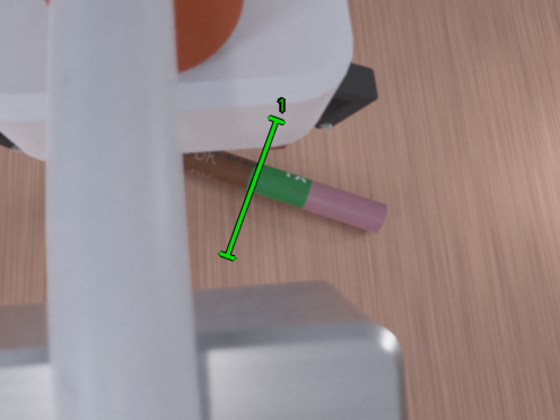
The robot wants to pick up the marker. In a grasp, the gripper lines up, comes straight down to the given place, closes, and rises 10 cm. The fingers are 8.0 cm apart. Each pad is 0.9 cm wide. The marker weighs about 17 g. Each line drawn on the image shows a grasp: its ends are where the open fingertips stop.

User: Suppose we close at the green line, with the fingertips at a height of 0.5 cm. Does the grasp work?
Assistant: Yes.
